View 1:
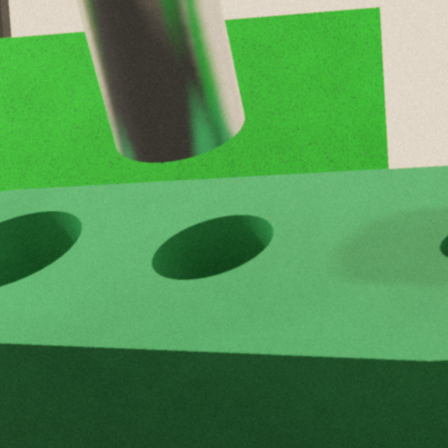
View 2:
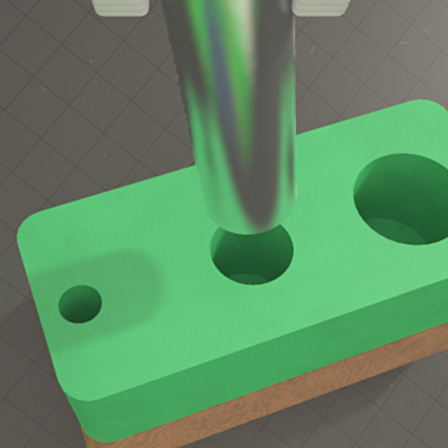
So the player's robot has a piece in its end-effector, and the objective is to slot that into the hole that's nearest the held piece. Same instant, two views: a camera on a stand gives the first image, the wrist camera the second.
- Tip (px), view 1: [179, 129]
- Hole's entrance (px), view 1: [211, 246]
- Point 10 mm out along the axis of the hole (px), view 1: [199, 207]
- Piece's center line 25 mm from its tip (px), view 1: [153, 22]
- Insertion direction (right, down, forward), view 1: [0.32, 0.85, 0.41]
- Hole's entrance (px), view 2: [251, 248]
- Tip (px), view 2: [249, 194]
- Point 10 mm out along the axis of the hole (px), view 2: [253, 232]
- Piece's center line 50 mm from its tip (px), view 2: [235, 69]
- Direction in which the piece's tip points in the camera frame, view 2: [0.12, 0.45, 0.88]
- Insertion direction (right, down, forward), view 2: [0.00, 0.46, 0.89]
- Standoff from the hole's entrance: 30 mm
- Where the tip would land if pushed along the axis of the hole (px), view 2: [245, 248]
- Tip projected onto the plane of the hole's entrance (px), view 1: [217, 248]
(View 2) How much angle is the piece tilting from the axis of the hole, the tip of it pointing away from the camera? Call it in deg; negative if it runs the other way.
1
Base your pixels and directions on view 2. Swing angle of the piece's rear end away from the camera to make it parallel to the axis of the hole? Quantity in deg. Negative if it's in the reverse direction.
1
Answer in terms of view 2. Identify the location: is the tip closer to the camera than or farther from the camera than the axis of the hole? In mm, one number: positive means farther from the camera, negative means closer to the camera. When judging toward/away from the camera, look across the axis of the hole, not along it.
0
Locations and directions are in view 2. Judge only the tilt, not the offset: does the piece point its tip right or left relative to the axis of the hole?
Right
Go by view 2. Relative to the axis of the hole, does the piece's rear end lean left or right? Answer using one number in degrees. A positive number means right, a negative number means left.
-7
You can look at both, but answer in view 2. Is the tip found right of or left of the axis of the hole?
Left
